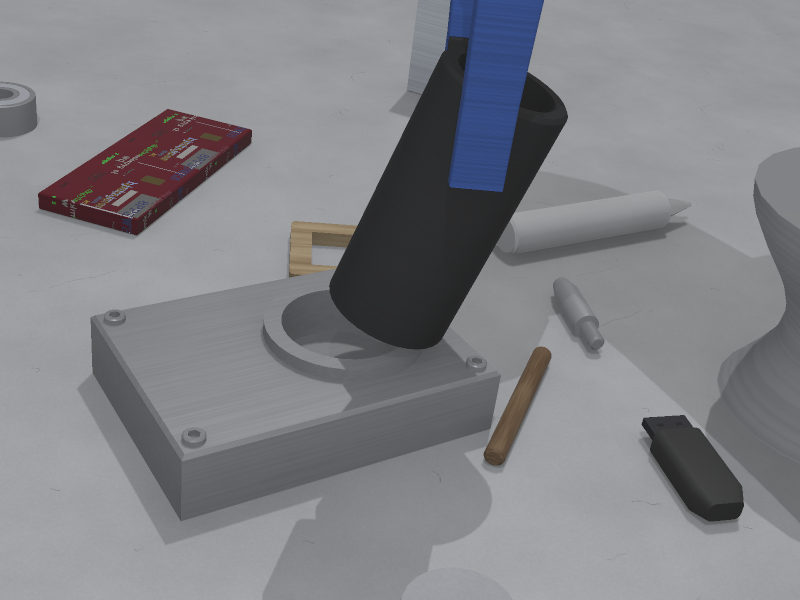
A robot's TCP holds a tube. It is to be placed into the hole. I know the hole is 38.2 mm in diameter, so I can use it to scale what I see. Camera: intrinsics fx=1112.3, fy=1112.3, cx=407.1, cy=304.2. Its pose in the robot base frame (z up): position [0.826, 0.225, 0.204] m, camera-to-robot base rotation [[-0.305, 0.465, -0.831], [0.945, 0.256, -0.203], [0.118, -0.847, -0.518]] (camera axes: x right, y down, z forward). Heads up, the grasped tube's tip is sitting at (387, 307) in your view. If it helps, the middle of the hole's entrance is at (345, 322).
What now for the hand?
Tilt the tube's back end 17.8° left, pivoting on its tip. Move the tube 11.9 mm left and 1.9 mm to the near side. Then push it straight in.

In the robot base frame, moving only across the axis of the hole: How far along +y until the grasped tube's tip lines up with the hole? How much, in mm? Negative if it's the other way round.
-10.9

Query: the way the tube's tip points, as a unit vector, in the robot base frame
[0.07, -0.30, -0.95]

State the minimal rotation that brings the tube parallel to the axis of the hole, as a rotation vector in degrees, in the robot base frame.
[17, 4, 0]

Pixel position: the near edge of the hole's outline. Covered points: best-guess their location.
(340, 358)

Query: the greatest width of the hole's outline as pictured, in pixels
127

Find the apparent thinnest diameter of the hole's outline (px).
68

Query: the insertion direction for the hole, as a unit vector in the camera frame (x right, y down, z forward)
[-0.12, 0.85, 0.52]

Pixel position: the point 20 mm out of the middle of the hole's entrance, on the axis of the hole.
(351, 264)

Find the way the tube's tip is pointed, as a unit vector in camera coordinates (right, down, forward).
[-0.41, 0.76, 0.49]

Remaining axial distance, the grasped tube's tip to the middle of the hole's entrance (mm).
5.8 mm

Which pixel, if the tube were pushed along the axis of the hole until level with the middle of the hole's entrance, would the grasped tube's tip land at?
(385, 323)

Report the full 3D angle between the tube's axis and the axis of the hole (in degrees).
17.8
